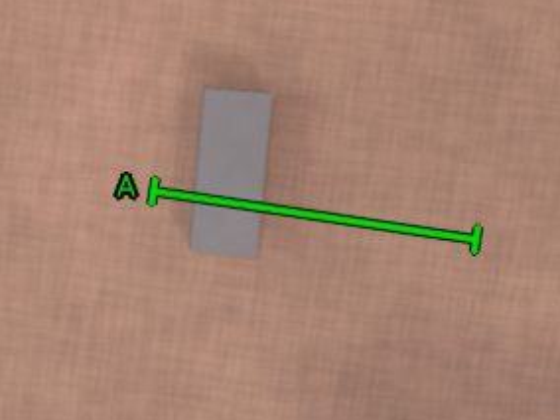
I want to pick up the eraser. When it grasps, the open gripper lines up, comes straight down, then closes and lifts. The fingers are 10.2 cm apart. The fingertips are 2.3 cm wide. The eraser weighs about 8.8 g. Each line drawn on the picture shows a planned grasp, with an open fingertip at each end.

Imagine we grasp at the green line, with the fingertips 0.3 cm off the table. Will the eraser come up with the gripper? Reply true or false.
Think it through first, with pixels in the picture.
Open fingertips: (153, 191) and (476, 239)
Way in: clear.
The fingers overlap it by 0.8 cm from their tips.
Width at the pads: 1.9 cm
Once gripped, the pads press on it head-on.
Weight: about 8.8 g
Center of mass: (228, 170), 1.0 cm horizontally from the middle of where it's gripped
The pads can hold that.
Answer: true
